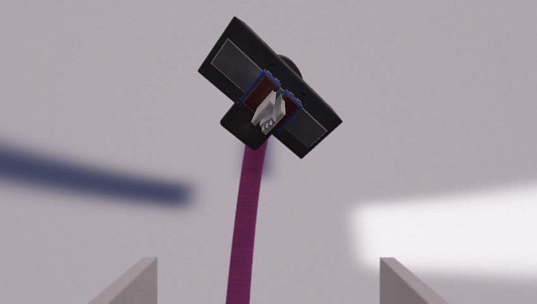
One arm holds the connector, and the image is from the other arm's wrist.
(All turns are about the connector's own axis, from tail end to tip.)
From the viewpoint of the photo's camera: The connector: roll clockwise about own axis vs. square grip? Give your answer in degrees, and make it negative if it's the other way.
+13
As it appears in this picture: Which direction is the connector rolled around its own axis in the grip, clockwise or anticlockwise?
Clockwise
